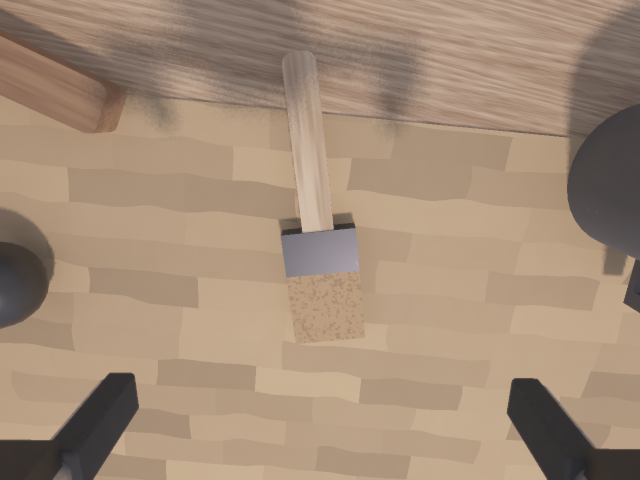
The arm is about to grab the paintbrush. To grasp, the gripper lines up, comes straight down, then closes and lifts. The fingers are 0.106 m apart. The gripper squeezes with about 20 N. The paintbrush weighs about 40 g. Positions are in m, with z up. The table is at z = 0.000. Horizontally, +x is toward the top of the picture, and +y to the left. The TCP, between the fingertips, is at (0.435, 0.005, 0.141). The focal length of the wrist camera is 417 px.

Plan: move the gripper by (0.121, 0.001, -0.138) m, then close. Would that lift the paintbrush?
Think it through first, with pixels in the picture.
Open fingertips: (221, 26) and (424, 27)
Their height above the table: 0.003 m
Way in: clear.
Between the pads: nothing. They close 0.008 m to the side of it.
Answer: No.

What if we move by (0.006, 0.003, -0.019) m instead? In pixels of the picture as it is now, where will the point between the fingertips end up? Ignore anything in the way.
(312, 340)

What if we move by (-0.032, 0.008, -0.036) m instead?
(301, 405)
